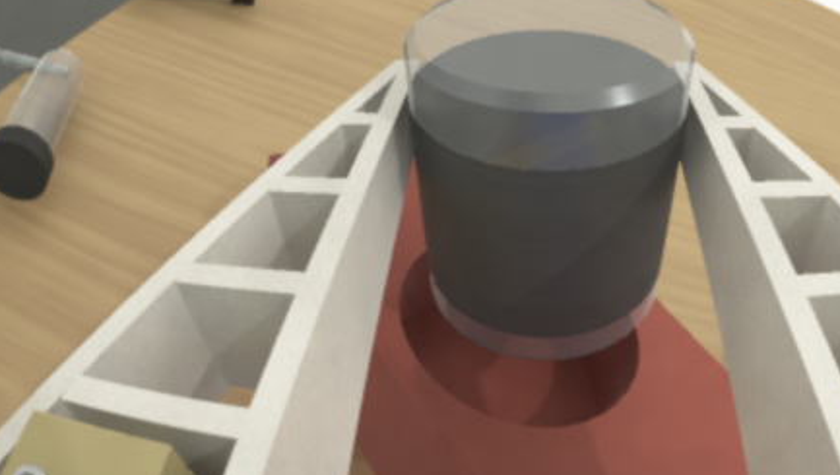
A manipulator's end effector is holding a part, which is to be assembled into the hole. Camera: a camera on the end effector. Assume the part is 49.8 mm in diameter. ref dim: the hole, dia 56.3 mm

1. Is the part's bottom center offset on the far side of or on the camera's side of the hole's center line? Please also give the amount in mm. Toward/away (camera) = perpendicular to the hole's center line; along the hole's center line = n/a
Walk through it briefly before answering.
Bottom at (544, 275), hole at (524, 319)
Gap along the axis ≈ 8.9 mm
Pushed straight in, it lands at (531, 301)
Its miss has a component of 19.2 px away from the camera
Scale that way ≈ 3.12 px/mm
Offset = 19.2 / 3.12 = 6.2 mm
Final answer: 6.2 mm to the far side
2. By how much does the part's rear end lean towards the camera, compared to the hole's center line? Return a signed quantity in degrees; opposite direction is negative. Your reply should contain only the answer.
6
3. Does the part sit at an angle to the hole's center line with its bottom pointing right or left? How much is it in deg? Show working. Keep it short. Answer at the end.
Bottom at (544, 275)
50 mm back along its center line: (548, 75)
If it were straight, that would be at (633, 87)
The difference has a component of 80.8 px left
At about 5.61 px/mm, that's 80.8 / 5.61 = 14.4 mm
Its rear end leans asin(14.4 / 50) = 17° that way, so its bottom points right
Final answer: 17 degrees right
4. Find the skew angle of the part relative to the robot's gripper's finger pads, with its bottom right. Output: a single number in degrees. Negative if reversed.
0
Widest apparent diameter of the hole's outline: 251 px
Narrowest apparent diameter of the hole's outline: 181 px
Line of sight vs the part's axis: 44 degrees
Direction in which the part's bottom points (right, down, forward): [-0.01, 0.85, 0.53]
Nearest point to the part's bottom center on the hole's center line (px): (536, 293)
